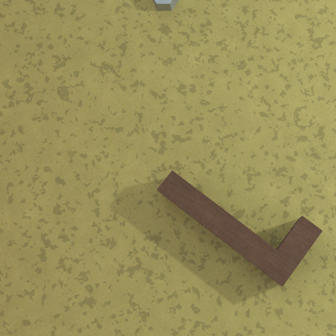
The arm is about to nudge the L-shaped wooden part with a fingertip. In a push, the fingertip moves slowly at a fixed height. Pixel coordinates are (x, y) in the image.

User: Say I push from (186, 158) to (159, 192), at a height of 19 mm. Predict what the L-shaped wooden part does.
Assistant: It slides, and turns counterclockwise by about 15° (seen from above).
